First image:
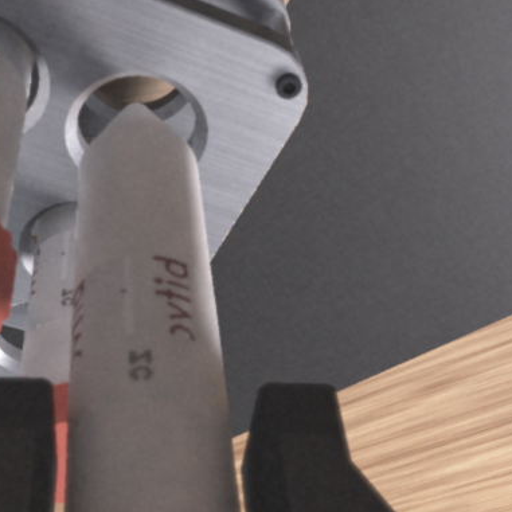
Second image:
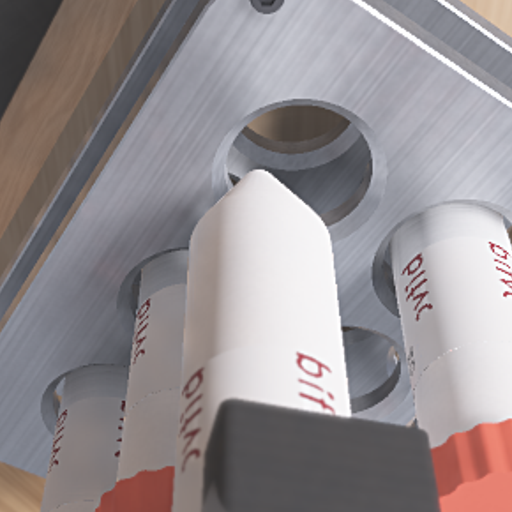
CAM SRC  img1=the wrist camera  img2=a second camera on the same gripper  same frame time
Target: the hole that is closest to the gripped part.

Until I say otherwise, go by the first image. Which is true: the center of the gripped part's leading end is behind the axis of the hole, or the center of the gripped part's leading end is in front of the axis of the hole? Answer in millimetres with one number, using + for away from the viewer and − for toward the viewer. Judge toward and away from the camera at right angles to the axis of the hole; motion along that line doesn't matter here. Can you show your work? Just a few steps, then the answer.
The first image: tip at (135, 114), hole at (136, 135)
The second image: tip at (258, 183), hole at (299, 179)
Let g be the gap along the axis, d the offset away from the first image's camera, and s the offset to the right in the first image
s ≈ -0.1 mm
In the first image it looks -3.5 mm out along the axis: 0.56 g + 0.83 d = -3.5
In the second image it looks -5.8 mm across the axis (right is positive): 0.96 d + 0.28 s = -5.8
Solving: g = 2.7 mm, d = -6.0 mm
Final answer: -6.0
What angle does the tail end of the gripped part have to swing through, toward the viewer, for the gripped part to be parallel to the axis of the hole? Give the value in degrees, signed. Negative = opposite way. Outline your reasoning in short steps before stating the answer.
If it were straight, the gripped part would be seen about 32° from end-on
It's seen about 33° from end-on
Its tail end leans 33 - 32 = 1° away from the viewer, so its tip points toward the viewer
Final answer: +1
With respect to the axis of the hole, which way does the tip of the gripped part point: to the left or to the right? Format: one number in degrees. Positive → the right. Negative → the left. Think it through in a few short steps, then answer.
Tip at (135, 114)
50 mm back along its center line: (144, 332)
If it were straight, that would be at (136, 332)
The difference has a component of 8.4 px to the right
At about 7.89 px/mm, that's 8.4 / 7.89 = 1.1 mm
Its tail end leans asin(1.1 / 50) = 1° that way, so its tip points to the left
Final answer: -1
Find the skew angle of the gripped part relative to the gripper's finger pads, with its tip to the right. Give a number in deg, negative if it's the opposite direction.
-1
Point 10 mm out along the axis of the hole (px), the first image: (136, 169)
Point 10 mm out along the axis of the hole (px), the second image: (301, 220)
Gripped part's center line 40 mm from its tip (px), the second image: (263, 376)
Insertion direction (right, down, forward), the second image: [0.00, -0.72, 0.70]
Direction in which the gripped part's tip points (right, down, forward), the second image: [-0.01, -0.70, 0.71]
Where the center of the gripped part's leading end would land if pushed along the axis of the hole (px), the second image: (258, 173)
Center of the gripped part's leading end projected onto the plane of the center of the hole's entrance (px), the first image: (135, 106)
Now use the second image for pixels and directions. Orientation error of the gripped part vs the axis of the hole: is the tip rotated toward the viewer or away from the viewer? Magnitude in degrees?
Away, 1°
